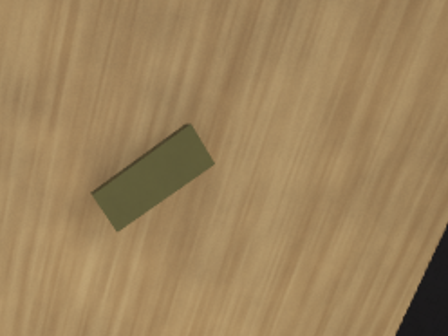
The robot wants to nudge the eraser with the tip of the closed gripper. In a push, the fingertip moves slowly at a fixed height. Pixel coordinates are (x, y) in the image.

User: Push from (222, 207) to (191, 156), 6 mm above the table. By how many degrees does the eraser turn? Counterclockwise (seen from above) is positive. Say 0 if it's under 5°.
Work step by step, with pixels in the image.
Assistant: In the image, it goes mostly up.
The center of mass is at (150, 178).
The push's line passes right of the center of mass.
Pushing up, right of the center of mass, turns it counterclockwise.
Answer: 28
